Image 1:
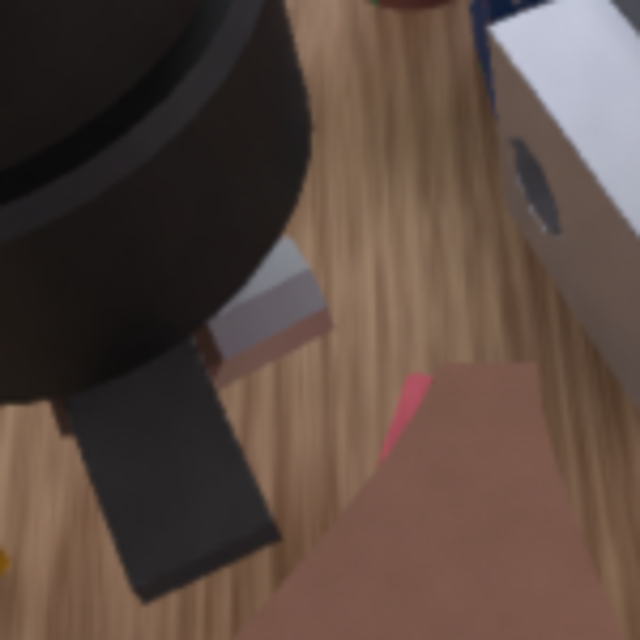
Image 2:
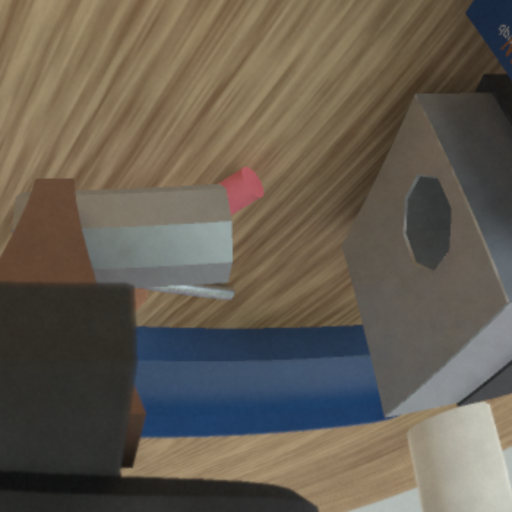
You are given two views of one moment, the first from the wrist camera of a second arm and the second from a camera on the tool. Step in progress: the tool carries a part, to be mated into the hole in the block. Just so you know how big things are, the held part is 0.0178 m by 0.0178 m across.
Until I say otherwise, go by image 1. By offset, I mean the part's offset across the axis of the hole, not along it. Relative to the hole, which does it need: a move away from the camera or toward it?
toward
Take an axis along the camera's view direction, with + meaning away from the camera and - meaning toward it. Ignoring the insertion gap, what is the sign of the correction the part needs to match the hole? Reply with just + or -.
-
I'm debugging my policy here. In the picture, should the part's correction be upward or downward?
Downward
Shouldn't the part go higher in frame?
No
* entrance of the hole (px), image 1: [534, 187]
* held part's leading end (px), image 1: [310, 282]
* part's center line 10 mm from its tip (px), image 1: [260, 307]
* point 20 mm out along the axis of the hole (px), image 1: [435, 231]
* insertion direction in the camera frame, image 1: [0.87, -0.42, 0.25]
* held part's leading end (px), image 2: [224, 232]
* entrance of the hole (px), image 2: [425, 222]
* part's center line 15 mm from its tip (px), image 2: [145, 236]
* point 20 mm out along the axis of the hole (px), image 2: [340, 229]
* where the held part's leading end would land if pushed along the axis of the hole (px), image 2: [427, 219]
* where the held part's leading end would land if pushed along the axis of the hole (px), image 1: [531, 183]
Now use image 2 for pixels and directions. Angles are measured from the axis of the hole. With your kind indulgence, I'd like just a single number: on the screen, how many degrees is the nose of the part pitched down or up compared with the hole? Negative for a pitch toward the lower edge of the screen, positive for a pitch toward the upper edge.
+1.9°
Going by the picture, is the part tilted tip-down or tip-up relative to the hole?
tip-up
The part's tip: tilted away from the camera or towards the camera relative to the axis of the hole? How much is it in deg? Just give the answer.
2.9 degrees towards
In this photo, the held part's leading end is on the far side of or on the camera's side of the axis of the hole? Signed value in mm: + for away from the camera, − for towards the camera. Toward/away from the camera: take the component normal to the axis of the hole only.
-1.0
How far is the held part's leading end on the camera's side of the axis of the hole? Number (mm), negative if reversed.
+1.0
